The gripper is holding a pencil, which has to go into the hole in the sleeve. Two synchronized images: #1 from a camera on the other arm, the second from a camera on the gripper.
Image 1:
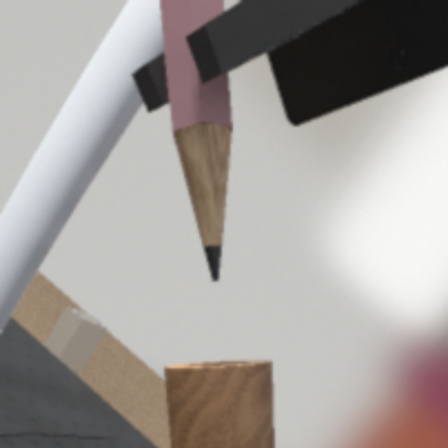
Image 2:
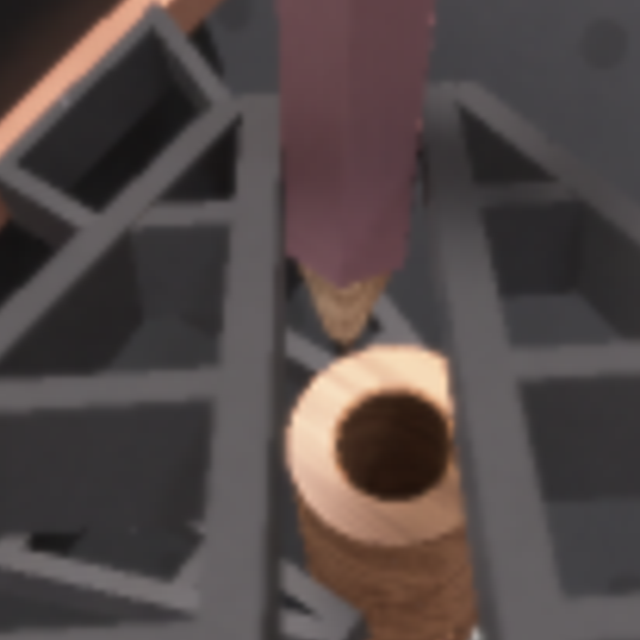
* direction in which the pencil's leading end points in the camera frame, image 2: [-0.03, 0.45, 0.89]
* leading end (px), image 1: [215, 281]

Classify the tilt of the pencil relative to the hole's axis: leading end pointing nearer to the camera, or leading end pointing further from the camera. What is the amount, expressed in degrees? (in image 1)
nearer, 3°
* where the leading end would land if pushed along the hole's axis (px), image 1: [220, 365]
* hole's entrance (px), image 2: [394, 443]
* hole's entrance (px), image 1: [218, 363]
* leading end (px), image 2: [342, 351]
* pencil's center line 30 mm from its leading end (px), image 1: [197, 74]

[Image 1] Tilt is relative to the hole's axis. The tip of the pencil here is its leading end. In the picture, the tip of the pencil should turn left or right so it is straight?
left
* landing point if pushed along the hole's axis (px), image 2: [348, 414]
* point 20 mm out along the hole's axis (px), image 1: [211, 247]
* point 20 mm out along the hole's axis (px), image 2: [392, 350]

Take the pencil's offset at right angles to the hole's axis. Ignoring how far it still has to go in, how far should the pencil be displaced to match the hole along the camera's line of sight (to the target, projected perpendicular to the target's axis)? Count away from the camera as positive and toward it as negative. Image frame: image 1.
+5.5 mm

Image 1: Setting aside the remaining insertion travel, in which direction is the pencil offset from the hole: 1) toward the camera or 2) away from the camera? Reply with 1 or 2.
1
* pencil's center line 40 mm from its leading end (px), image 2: [355, 89]
